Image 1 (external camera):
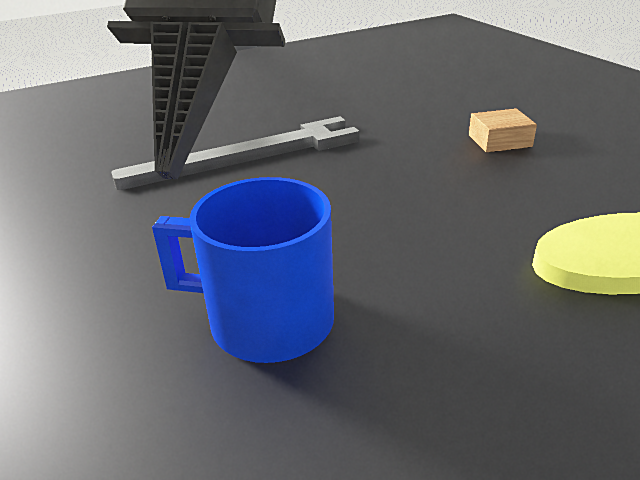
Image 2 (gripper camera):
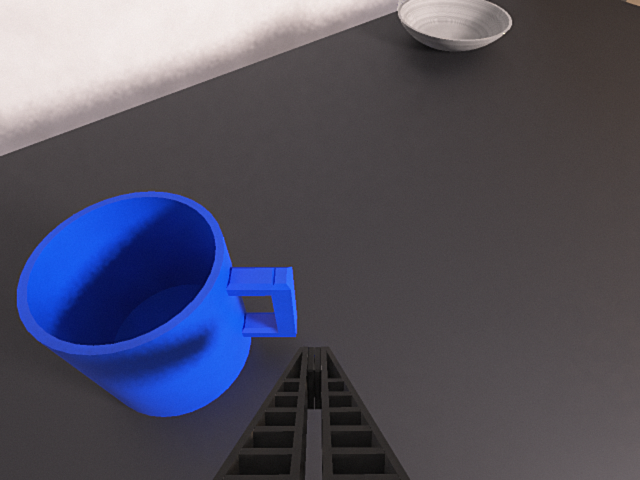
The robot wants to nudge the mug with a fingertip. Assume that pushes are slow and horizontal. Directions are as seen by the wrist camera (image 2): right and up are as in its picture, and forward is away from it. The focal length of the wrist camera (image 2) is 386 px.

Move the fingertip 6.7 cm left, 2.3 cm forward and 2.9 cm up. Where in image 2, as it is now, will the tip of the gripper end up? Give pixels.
(155, 276)

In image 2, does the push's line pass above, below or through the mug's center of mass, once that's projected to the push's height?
Through it

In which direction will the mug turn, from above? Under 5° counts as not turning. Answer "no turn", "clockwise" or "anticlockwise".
no turn
